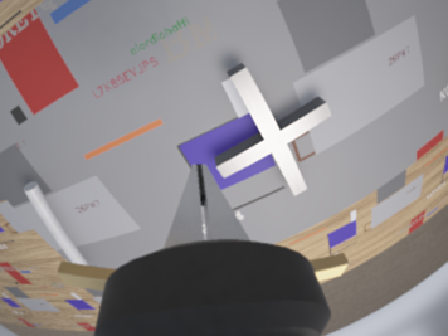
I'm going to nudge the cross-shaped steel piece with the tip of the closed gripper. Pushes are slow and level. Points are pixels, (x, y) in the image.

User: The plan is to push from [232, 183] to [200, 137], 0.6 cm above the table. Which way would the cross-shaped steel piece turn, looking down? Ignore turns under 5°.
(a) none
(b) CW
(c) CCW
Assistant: b
